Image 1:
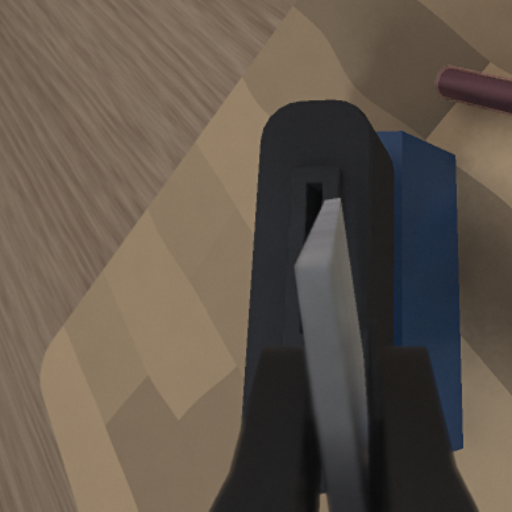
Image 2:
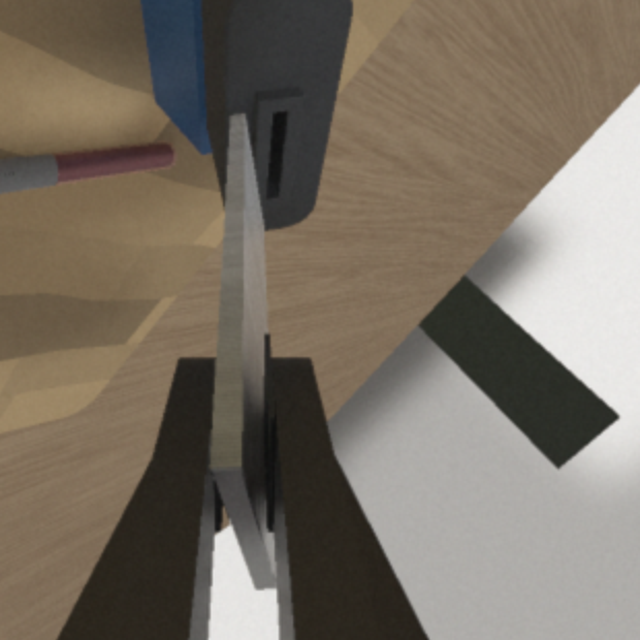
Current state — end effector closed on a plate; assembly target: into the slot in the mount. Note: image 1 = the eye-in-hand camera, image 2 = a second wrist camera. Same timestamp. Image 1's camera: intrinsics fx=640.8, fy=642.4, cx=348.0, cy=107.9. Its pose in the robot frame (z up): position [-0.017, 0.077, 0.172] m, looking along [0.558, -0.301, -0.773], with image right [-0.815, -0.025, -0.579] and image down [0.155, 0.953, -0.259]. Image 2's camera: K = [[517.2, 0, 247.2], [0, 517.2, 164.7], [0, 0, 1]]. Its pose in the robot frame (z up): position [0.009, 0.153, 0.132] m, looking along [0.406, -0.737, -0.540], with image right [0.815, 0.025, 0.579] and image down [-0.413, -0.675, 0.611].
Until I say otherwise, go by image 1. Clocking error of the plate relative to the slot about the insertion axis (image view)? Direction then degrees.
CCW 8 deg
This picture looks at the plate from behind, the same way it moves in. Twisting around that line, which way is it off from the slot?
Counterclockwise.
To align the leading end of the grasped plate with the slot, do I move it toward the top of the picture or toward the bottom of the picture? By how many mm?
Up, 5 mm
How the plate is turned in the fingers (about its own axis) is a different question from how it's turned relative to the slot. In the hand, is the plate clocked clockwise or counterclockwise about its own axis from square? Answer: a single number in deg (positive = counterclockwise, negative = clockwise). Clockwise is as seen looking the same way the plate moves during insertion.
8
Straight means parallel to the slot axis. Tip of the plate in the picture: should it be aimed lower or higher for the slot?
lower
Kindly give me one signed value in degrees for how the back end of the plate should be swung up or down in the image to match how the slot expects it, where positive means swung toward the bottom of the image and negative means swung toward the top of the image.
-14°
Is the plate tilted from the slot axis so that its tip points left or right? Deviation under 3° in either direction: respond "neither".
Left
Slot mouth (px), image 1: x=311, y=255
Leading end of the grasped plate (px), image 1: x=344, y=276
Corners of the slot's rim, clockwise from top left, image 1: x=307, y=182, x=322, y=182, x=316, y=333, x=300, y=332
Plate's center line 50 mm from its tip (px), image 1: x=340, y=373
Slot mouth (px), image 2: x=276, y=159
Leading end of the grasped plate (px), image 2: x=248, y=173
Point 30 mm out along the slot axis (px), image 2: x=313, y=274
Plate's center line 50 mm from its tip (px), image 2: x=248, y=392
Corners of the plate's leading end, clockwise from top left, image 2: x=230, y=115, x=245, y=113, x=263, y=224, x=251, y=225
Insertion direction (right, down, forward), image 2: [-0.20, -0.73, 0.66]
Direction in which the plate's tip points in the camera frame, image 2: [0.00, -0.55, 0.83]
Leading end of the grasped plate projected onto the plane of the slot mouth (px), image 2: x=242, y=150
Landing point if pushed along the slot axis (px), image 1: x=351, y=278
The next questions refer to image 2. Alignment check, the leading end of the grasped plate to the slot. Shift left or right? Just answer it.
Right
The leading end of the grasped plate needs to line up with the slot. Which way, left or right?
Right
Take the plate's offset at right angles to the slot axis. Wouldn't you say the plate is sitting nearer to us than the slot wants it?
Yes
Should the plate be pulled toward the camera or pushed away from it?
pushed
